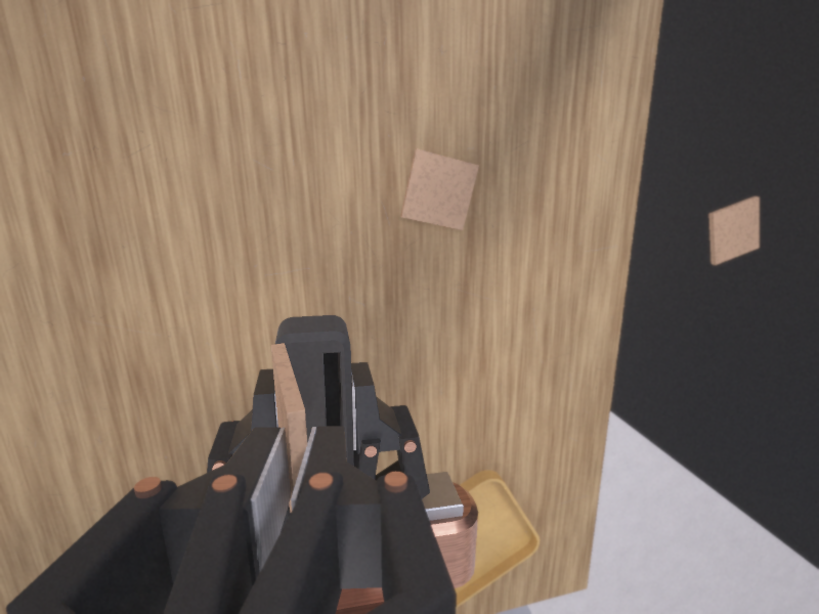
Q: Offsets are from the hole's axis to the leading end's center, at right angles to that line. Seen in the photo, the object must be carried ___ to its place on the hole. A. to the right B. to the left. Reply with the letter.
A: A

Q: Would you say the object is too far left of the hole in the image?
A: Yes

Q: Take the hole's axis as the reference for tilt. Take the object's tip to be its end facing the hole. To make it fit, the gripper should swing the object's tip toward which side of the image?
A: Right

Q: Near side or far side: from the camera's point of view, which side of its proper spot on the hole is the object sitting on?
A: Near side

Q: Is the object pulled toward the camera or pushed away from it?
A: pulled
